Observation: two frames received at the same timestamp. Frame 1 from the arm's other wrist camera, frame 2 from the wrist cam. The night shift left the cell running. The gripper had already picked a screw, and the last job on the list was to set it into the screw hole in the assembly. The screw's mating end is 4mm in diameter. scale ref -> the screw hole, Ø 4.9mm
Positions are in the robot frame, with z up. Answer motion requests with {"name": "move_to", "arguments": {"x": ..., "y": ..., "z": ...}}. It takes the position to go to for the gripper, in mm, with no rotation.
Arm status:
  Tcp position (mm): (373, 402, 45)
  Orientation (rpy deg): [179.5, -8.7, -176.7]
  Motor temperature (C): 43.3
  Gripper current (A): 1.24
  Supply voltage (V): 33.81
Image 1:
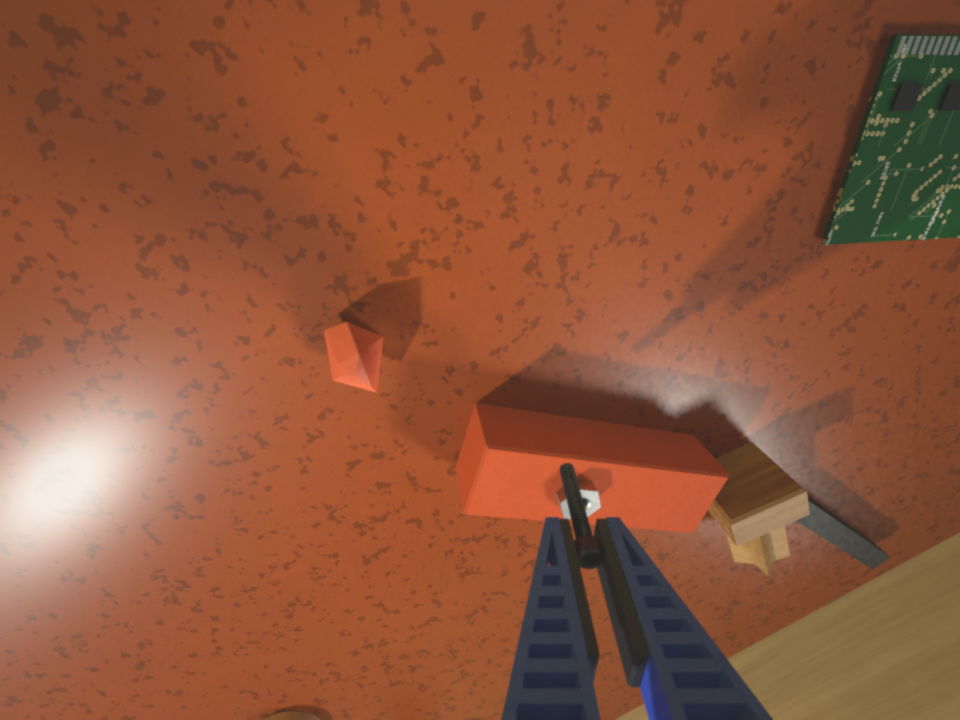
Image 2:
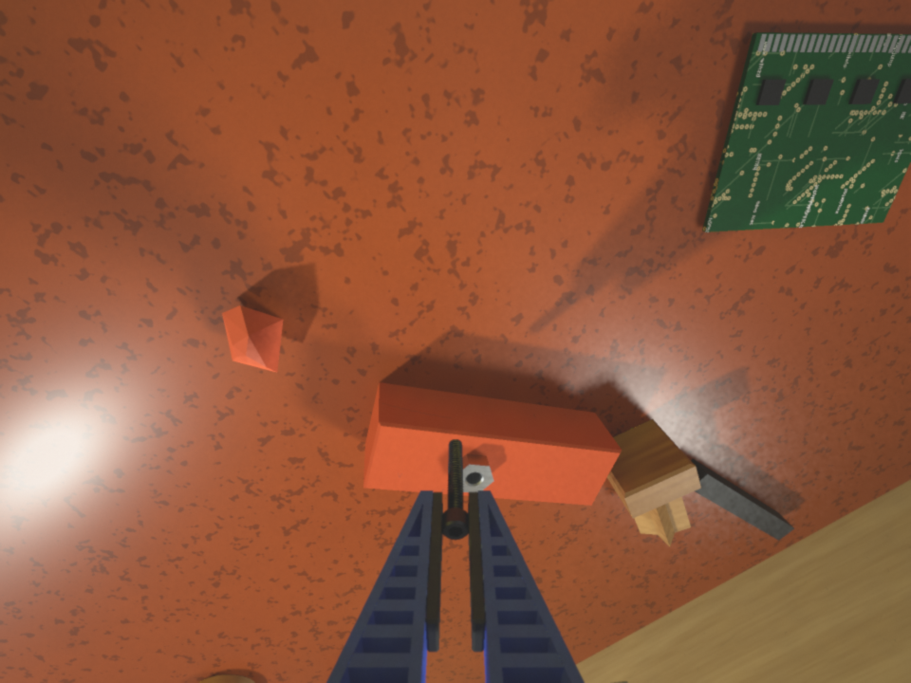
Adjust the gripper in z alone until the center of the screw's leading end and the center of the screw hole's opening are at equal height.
{"name": "move_to", "arguments": {"x": 373, "y": 402, "z": 45}}
